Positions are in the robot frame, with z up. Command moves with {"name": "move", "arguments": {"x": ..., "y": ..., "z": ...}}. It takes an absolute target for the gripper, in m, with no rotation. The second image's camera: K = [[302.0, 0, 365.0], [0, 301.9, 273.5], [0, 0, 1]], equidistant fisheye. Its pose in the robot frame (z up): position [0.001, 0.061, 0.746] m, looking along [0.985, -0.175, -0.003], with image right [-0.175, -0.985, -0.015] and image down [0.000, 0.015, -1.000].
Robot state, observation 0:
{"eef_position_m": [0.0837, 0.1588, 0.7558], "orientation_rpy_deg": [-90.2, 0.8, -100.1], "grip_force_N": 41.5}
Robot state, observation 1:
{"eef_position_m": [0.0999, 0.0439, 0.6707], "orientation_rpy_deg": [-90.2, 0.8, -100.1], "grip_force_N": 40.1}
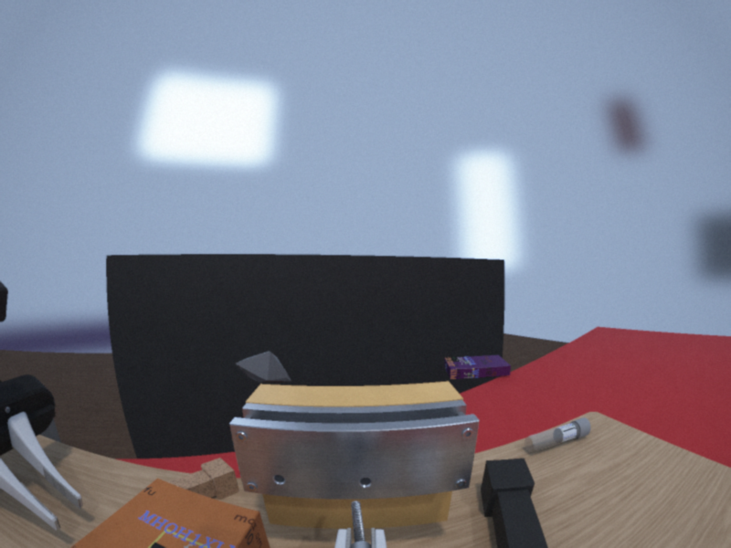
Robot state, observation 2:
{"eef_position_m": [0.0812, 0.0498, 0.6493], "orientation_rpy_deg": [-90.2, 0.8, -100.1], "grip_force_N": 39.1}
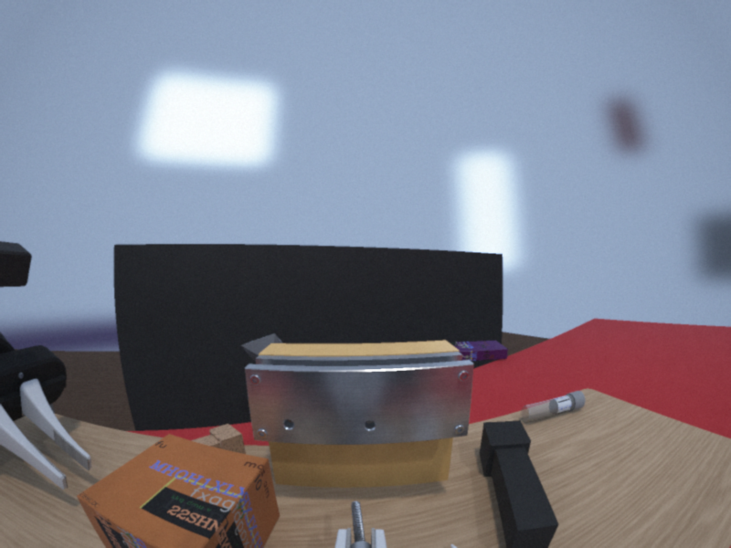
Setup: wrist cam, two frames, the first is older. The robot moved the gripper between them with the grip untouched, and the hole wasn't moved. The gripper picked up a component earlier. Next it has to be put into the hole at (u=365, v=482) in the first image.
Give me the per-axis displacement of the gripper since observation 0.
[-0.0025, -0.1090, -0.1065]

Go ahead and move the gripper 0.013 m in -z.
{"name": "move", "arguments": {"x": 0.0812, "y": 0.0498, "z": 0.6363}}
